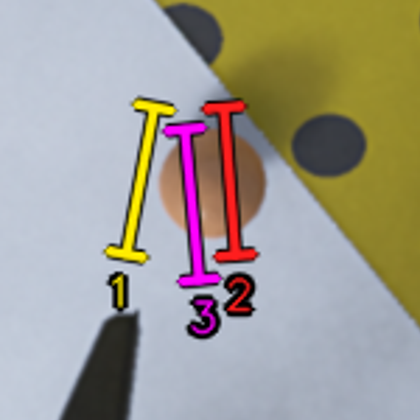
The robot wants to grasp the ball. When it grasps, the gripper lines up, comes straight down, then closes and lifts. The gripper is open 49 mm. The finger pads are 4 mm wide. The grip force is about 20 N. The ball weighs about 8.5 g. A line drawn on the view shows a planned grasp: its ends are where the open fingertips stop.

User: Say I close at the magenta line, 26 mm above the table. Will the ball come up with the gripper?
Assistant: No
